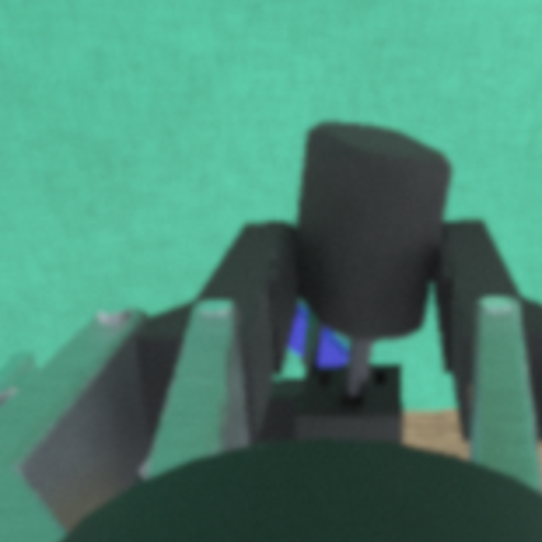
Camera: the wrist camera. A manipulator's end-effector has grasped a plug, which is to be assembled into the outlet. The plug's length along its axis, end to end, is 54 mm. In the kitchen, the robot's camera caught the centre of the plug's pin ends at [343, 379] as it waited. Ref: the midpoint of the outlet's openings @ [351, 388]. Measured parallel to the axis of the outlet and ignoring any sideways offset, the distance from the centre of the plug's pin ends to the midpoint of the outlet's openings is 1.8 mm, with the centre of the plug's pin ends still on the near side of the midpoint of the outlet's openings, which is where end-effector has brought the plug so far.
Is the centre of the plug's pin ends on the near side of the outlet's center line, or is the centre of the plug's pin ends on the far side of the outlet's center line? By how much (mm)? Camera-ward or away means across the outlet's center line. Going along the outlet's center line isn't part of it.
Far side, 0.9 mm
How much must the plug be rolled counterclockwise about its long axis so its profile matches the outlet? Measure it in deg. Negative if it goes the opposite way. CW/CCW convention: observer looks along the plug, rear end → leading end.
-25
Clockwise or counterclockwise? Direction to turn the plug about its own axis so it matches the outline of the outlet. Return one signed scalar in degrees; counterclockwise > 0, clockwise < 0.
-25
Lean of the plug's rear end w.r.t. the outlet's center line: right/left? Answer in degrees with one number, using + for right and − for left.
9
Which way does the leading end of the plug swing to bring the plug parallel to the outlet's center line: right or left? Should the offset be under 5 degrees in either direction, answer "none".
Right
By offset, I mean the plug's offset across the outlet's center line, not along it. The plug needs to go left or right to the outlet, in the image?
Right
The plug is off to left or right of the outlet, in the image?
Left
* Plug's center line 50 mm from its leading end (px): [376, 157]
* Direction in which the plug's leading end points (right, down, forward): [-0.16, 0.93, 0.34]
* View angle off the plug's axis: 63 degrees
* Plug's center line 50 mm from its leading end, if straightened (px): [335, 154]
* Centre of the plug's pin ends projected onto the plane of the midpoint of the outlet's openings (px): [343, 386]
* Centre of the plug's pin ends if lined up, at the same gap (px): [351, 381]
